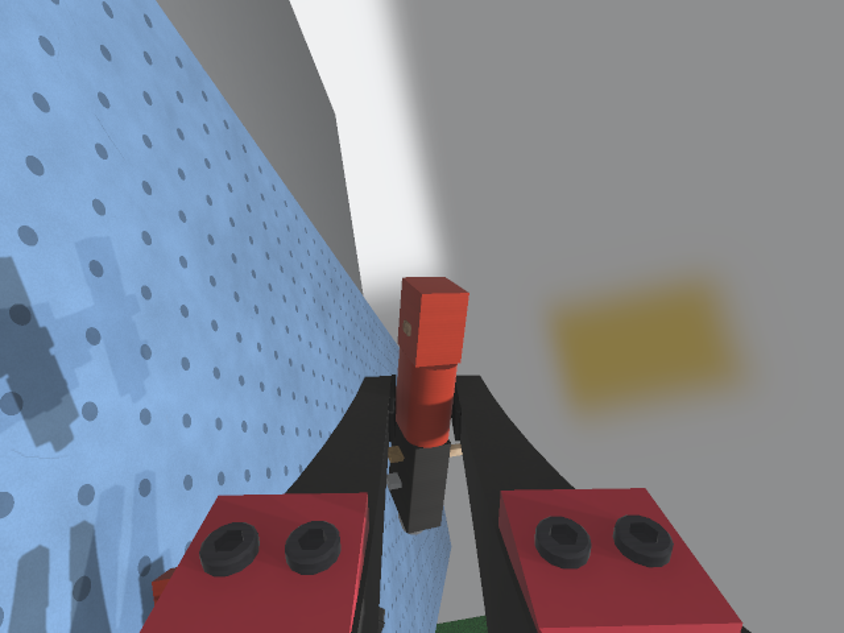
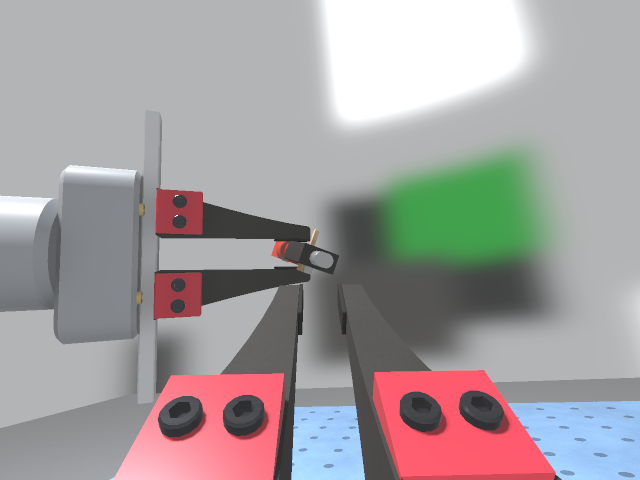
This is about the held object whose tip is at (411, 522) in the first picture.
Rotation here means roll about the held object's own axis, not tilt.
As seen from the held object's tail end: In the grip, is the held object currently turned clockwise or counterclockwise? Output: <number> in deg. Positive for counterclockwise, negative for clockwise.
18.9
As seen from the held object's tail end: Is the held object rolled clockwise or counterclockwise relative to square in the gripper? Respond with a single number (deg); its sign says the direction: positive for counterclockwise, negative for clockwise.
18.9
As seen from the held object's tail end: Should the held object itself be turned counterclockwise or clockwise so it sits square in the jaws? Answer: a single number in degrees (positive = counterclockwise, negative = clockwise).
-18.9
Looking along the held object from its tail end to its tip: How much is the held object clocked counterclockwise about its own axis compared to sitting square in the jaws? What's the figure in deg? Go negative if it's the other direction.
18.9
